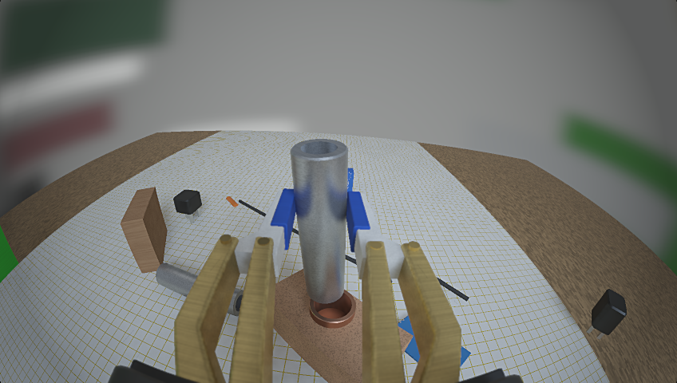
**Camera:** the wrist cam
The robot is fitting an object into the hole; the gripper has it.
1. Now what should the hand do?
Tilt the object's tail end 3 degrees right and 6 degrees away from the camera, pivoting on its tip. Move the object 6.3 mm right and 5.9 mm toward the camera. Then guide it straight in.
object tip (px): (325, 288)
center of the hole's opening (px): (332, 303)
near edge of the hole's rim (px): (332, 318)
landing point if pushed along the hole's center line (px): (324, 297)
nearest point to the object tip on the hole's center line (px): (333, 294)
